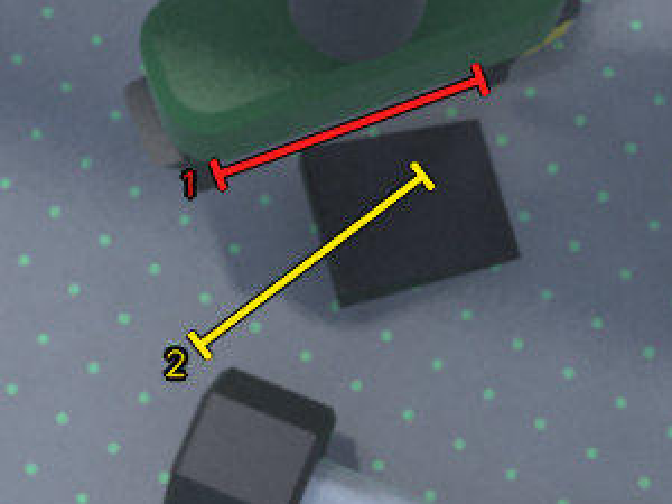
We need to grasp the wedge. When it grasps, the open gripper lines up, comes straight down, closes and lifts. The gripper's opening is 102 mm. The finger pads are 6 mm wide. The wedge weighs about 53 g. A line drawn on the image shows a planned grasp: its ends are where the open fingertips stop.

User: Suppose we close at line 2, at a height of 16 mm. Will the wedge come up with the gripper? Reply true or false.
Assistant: false
